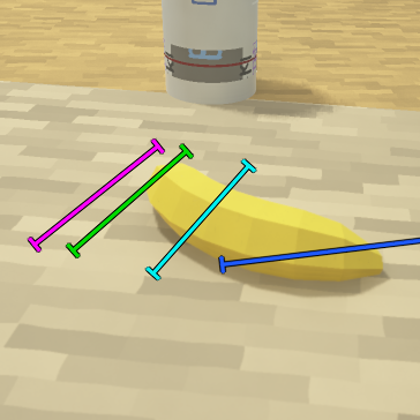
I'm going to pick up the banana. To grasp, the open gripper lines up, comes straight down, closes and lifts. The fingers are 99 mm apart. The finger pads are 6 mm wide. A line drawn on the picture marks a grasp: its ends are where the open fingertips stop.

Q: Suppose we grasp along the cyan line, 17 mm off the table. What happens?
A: It slips out of the fingers as they lift.
